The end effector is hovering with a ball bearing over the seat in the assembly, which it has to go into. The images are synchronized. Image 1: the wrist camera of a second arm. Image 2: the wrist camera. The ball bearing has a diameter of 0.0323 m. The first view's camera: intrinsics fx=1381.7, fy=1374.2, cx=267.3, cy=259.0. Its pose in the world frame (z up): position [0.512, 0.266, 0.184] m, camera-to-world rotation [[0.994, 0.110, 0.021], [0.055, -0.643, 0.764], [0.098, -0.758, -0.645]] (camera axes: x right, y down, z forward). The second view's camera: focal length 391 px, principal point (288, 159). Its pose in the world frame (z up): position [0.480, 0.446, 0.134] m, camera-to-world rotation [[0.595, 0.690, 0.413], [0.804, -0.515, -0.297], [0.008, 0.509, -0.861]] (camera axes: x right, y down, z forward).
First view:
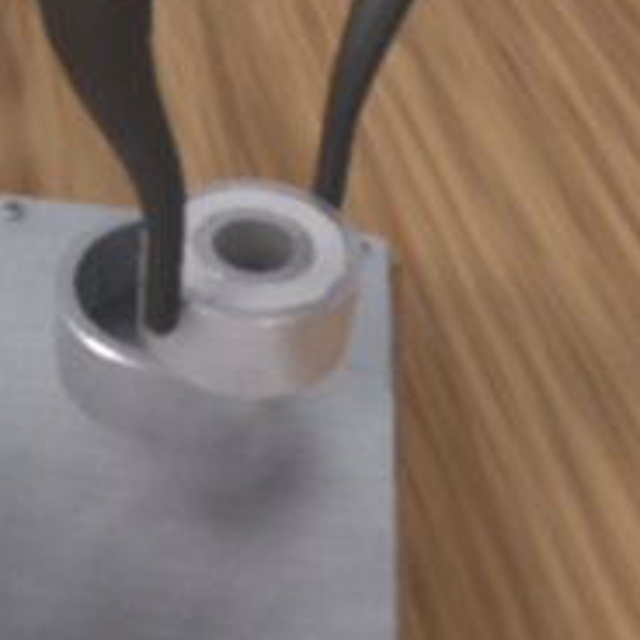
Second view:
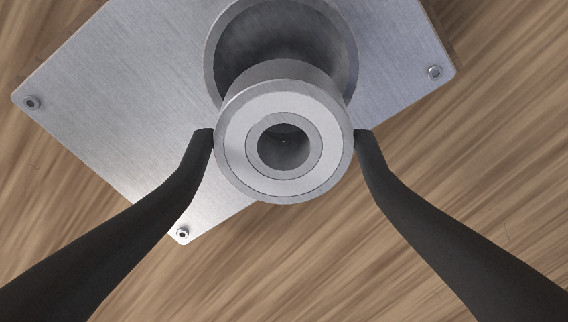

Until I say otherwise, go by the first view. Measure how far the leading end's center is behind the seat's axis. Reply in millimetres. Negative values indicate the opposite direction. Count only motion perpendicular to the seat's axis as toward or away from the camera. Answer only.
-7.3

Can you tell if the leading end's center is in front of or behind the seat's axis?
in front
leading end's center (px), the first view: (245, 320)
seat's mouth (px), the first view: (180, 282)
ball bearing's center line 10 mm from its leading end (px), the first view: (251, 271)
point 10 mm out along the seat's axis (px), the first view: (184, 233)
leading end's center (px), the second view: (283, 120)
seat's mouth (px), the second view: (281, 72)
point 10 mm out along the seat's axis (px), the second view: (280, 86)
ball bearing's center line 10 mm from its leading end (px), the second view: (283, 137)
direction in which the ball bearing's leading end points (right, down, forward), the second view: [-0.01, -0.51, 0.86]
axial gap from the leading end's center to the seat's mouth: 0.1 mm
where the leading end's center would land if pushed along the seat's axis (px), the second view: (283, 119)
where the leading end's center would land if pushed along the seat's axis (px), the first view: (245, 321)

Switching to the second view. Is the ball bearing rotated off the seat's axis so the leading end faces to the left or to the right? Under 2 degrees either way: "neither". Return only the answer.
neither

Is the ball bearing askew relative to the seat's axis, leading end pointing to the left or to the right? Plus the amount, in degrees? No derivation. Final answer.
0.0 degrees
